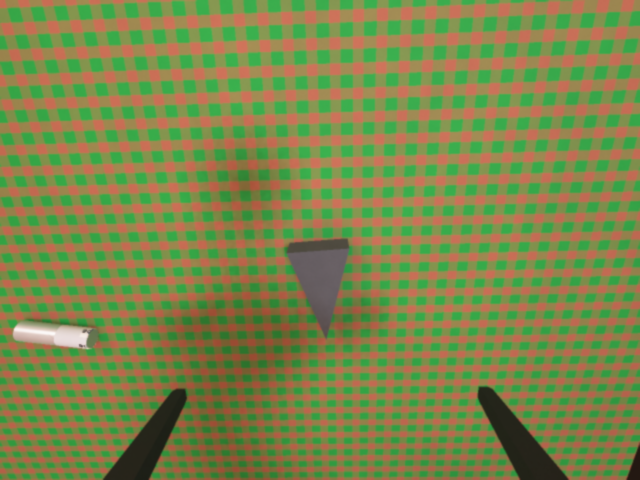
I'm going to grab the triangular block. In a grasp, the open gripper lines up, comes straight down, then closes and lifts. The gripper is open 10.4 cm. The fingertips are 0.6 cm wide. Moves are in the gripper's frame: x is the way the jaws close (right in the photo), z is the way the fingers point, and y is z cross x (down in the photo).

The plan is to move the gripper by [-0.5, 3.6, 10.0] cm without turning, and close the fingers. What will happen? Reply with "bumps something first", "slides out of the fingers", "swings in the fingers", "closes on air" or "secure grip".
secure grip
